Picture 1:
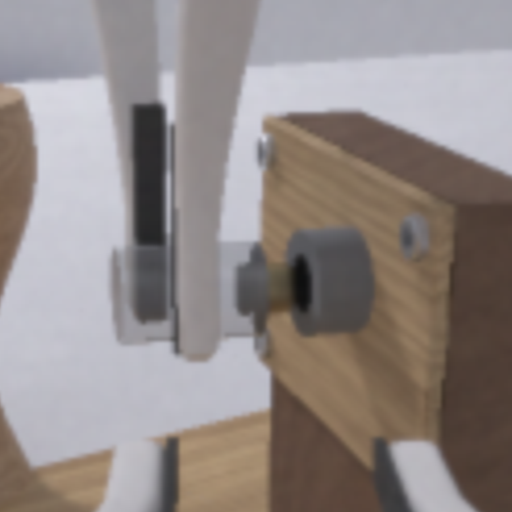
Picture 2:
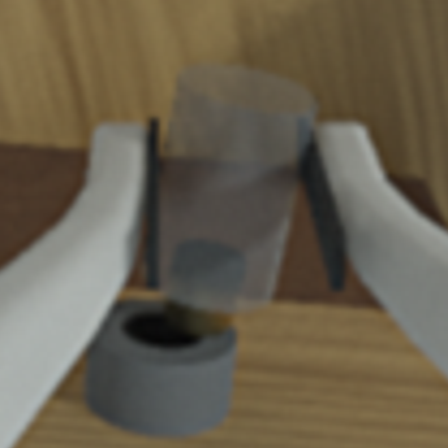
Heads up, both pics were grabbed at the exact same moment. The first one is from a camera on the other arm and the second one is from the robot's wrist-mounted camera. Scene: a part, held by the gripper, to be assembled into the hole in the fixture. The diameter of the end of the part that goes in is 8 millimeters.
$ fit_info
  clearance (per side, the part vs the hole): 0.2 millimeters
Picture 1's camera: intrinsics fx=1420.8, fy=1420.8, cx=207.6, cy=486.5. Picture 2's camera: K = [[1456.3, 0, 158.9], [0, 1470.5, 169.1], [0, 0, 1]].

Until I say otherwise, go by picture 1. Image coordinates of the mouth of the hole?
(301, 283)

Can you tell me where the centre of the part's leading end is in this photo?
(290, 287)

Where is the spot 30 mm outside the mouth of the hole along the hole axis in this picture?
(111, 299)

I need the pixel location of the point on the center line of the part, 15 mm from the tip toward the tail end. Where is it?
(196, 291)

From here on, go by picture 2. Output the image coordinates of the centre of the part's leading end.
(196, 322)

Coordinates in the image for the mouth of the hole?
(163, 329)

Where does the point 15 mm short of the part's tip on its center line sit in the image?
(223, 197)

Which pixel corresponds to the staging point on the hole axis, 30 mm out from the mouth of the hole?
(189, 65)

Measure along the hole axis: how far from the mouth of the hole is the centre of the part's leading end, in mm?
0.5 mm

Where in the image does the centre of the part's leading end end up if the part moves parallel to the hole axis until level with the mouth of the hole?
(195, 326)

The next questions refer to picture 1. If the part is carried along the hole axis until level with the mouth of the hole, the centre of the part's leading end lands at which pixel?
(293, 286)

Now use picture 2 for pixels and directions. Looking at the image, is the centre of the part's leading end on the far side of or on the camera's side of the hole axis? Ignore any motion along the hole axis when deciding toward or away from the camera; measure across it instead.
far side

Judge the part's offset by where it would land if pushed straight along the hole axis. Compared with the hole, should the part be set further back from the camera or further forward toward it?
Further forward

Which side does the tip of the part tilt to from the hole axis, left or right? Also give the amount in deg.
6° left

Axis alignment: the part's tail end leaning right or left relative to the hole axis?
right

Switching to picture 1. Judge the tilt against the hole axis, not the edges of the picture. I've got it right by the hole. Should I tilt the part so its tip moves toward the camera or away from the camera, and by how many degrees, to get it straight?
Tip away from the camera, 5°

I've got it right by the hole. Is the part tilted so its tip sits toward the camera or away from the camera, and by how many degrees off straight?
Tip toward the camera, 5°

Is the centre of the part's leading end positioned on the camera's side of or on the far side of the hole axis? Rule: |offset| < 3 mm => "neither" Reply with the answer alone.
far side

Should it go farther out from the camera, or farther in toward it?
Farther in toward the camera, 3.9 mm.
